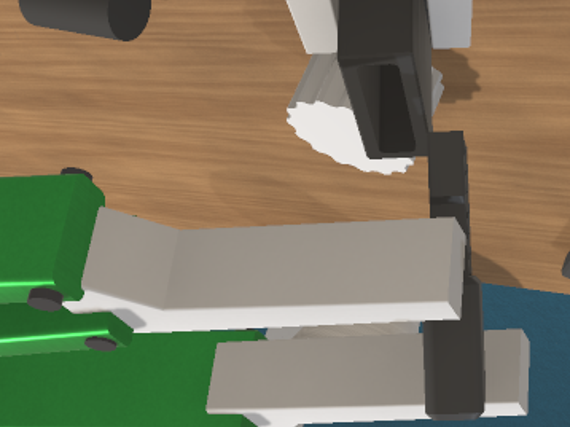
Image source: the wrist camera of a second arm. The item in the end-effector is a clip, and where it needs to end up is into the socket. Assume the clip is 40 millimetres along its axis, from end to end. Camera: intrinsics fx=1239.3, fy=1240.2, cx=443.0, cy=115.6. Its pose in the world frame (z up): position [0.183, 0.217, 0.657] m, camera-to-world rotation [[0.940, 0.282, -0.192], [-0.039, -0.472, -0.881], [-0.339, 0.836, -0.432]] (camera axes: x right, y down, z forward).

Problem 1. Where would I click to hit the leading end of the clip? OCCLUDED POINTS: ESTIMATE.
[448, 139]
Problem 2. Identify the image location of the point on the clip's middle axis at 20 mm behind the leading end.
[453, 270]
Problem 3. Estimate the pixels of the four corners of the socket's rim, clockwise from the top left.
[355, 66], [398, 63], [417, 151], [379, 153]
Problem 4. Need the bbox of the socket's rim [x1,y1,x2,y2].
[355, 63, 417, 153]
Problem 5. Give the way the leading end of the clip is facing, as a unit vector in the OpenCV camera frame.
[-0.04, -0.99, 0.12]
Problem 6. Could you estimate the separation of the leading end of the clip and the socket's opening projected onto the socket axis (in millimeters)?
7
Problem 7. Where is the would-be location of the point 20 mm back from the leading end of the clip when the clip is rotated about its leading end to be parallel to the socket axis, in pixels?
[450, 261]
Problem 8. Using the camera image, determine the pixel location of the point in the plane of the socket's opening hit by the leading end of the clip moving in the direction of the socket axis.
[447, 97]
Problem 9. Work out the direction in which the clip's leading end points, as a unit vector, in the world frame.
[-0.34, 0.36, -0.87]
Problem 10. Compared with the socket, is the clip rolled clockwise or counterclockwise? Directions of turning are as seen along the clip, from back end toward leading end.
Clockwise
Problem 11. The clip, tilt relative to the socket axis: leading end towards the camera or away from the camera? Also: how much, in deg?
21° towards
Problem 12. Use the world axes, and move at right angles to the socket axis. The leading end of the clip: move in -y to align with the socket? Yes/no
Yes
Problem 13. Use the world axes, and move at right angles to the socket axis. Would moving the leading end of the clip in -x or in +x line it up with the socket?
-x
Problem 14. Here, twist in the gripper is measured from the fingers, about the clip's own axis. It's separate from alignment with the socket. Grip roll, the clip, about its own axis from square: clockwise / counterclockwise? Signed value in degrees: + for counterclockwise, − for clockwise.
-15
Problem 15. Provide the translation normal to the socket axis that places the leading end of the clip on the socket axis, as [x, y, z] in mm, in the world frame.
[-8.9, -3.9, 3.4]
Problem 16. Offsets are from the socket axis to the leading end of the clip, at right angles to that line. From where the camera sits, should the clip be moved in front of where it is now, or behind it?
behind
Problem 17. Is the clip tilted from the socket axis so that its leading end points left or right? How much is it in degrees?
1° left
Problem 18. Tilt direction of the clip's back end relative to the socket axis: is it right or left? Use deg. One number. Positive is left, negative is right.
-1
